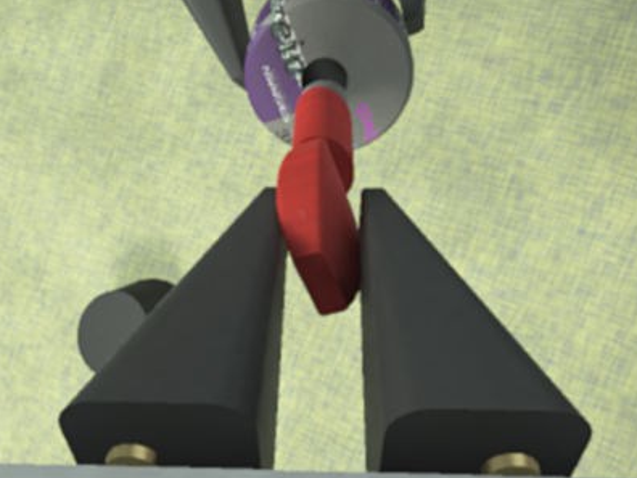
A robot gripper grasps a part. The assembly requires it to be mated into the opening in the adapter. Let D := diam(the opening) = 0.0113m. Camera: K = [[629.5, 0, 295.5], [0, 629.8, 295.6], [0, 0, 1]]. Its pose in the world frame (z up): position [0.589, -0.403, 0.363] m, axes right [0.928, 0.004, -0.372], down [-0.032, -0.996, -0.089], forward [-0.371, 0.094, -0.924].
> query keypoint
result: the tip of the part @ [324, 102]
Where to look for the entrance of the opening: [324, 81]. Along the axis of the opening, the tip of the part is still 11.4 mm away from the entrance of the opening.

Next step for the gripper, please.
It's lined up and straight, so push it straight in.
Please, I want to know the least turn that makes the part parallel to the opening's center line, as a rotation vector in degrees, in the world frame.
[0, 0, 0]
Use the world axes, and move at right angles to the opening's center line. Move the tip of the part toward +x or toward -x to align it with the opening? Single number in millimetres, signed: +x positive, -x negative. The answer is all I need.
0
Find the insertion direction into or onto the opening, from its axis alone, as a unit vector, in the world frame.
[-0.21, 0.75, -0.63]
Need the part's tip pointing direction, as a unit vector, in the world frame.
[-0.21, 0.75, -0.63]
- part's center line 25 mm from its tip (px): [323, 161]
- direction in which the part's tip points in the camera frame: [0.04, -0.68, 0.73]
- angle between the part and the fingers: 0 degrees
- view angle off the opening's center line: 24 degrees
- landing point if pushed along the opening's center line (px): [324, 80]
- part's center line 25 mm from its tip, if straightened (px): [323, 161]
